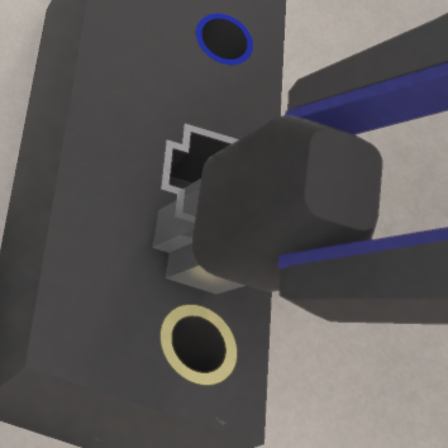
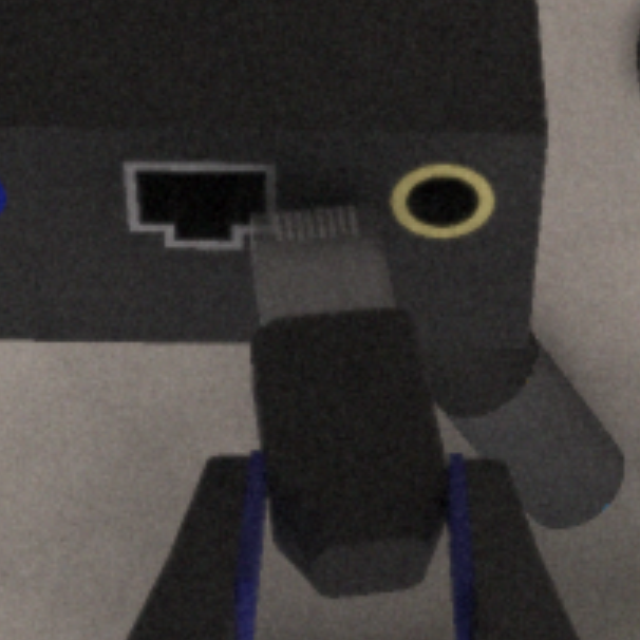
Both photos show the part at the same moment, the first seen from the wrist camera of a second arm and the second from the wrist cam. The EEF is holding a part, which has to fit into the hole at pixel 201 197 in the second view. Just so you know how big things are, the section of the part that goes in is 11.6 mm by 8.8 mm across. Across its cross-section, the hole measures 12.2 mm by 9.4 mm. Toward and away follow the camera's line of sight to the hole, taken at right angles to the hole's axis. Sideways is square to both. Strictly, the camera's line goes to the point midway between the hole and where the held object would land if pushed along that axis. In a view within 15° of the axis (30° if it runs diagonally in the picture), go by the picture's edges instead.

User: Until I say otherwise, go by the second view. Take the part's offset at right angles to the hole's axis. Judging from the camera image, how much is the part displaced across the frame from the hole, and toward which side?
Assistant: 10.6 mm toward the right
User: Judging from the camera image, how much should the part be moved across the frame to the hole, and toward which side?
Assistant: 10.6 mm toward the left
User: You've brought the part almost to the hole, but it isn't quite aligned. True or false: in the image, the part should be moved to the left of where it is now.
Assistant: True
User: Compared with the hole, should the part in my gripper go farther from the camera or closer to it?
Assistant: It should go closer to the camera.
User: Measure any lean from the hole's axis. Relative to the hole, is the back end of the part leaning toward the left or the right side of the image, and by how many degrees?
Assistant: Toward the right side, 9 degrees
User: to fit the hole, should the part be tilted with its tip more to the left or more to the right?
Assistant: right
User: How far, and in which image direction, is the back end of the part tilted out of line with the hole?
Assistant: 9° to the right
